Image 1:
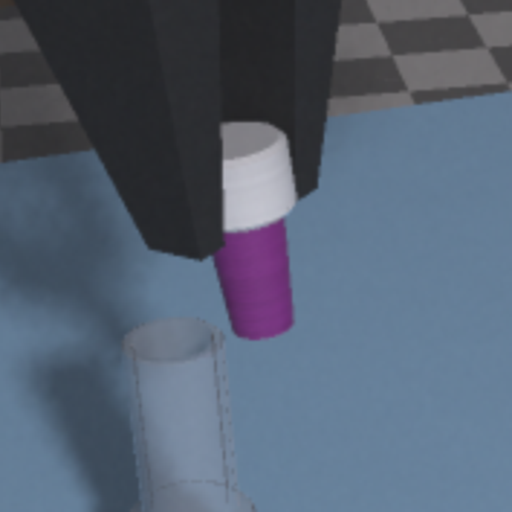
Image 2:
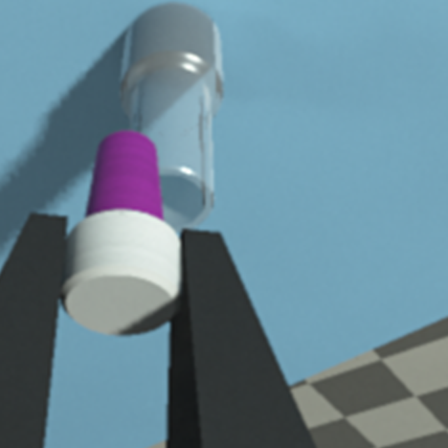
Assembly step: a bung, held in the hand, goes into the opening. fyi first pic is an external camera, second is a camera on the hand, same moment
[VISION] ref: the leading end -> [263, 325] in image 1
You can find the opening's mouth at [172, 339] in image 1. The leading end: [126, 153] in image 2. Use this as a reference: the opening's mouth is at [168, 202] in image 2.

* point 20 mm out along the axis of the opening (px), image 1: [160, 230]
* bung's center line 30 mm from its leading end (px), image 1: [233, 158]
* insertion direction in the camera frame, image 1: [0.01, 0.81, 0.59]
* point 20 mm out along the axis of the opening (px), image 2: [165, 280]
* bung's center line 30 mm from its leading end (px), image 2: [120, 291]
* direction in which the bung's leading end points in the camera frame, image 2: [0.06, -0.77, 0.63]
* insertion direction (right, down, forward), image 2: [0.09, -0.71, 0.69]
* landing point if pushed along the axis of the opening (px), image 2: [127, 145]
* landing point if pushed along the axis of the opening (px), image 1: [264, 336]

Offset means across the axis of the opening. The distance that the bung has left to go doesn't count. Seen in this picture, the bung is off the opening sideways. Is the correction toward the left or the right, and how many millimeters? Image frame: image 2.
Toward the right, 8.1 mm

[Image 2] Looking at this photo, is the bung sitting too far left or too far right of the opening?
It's sitting too far left.

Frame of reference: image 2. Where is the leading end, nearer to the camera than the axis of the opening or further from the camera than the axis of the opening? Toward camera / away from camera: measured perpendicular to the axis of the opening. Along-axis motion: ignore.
nearer

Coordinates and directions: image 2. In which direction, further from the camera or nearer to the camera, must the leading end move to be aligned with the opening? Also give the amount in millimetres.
further, 13.4 mm

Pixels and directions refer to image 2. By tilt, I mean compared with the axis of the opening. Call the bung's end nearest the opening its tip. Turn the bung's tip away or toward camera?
away

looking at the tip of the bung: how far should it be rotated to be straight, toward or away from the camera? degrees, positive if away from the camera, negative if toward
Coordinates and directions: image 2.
+5°

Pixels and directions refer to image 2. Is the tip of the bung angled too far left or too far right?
Too far left
